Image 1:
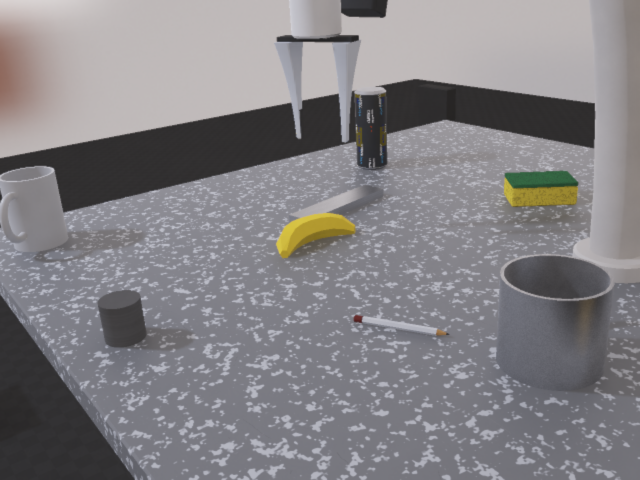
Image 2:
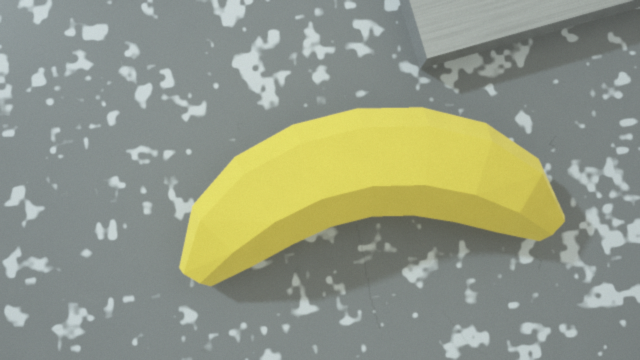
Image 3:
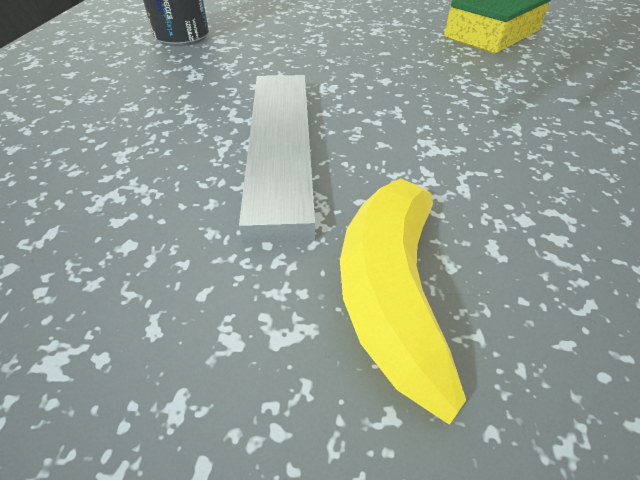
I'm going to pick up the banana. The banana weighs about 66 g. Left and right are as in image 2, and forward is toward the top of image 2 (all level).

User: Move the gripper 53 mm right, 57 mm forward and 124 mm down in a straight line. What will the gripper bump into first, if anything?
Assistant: The solid steel bar
